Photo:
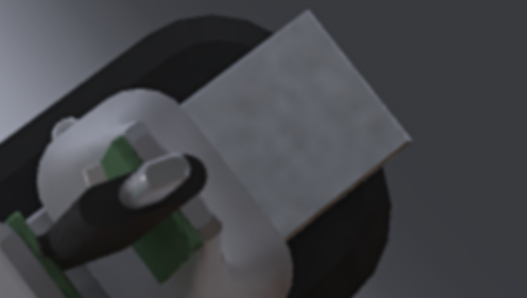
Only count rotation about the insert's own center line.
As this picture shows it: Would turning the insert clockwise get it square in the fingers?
No
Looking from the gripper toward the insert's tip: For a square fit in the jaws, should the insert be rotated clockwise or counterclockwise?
Clockwise
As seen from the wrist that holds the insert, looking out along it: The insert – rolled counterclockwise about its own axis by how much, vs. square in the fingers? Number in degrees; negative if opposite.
17
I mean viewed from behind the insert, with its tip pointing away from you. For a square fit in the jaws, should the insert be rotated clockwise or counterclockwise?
Clockwise
